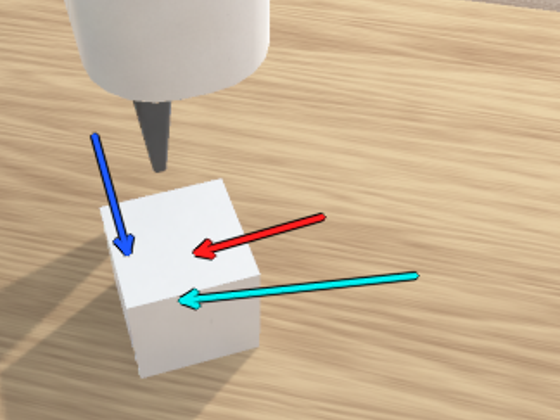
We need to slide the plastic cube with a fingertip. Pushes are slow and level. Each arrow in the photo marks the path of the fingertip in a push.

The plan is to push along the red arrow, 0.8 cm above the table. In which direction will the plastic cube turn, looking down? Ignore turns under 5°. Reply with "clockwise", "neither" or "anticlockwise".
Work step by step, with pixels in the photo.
The push goes from (322, 217) to (197, 252).
In the photo, it goes mostly left.
The center of mass is at (181, 278). Projected to the push's height, it's at (183, 300).
The push's line passes above the center of mass.
Pushing left, above the center of mass, turns it counterclockwise.
Answer: anticlockwise
